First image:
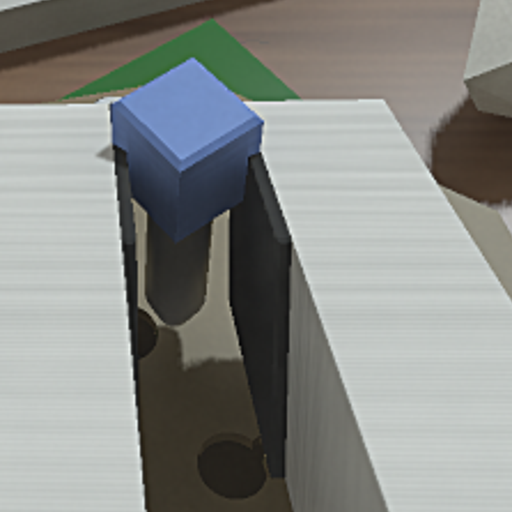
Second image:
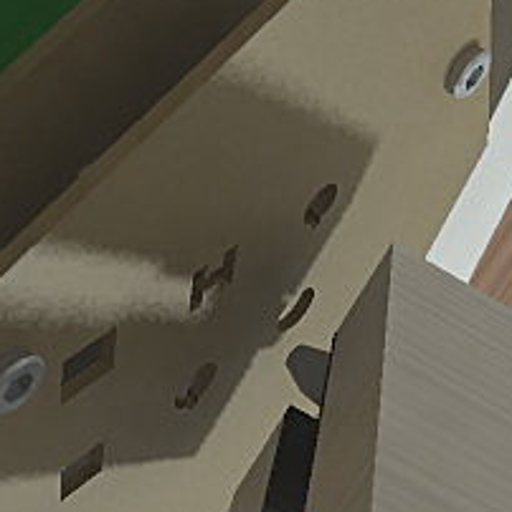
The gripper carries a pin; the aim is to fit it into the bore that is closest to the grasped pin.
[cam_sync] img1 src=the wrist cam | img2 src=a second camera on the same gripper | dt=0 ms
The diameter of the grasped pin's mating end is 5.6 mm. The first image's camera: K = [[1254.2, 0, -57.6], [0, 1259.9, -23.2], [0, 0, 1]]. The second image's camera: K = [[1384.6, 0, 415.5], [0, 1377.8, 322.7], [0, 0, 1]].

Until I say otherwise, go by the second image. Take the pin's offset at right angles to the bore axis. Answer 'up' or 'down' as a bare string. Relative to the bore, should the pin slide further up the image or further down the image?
up

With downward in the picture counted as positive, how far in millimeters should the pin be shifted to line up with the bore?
-3.9 mm

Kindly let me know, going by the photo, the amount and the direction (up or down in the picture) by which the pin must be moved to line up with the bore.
Up, 3.9 mm

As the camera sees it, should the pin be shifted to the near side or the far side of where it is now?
the near side

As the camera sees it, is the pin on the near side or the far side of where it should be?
the far side
